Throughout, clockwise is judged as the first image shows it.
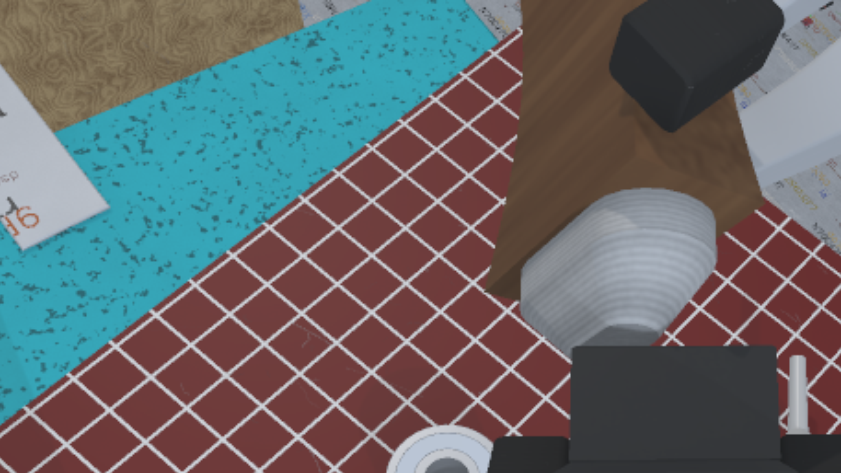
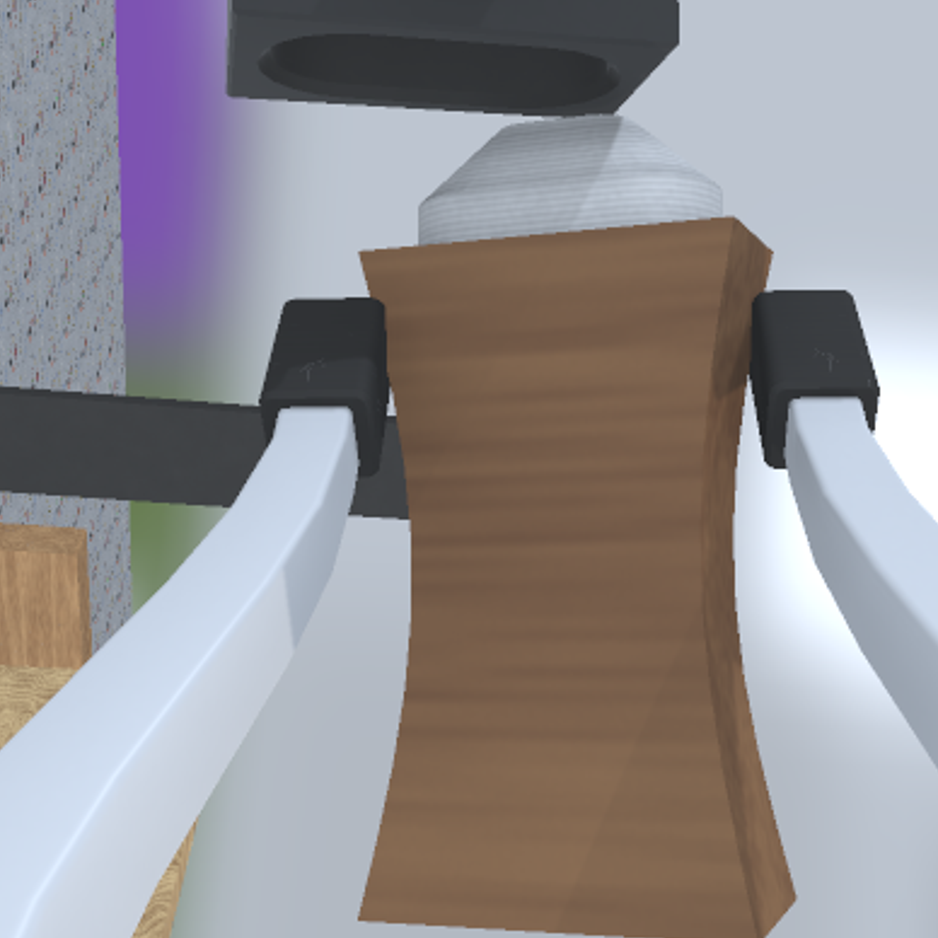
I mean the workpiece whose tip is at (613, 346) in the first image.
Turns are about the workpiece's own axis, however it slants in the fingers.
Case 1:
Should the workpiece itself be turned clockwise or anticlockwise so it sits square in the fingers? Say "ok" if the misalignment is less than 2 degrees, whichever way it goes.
Anticlockwise
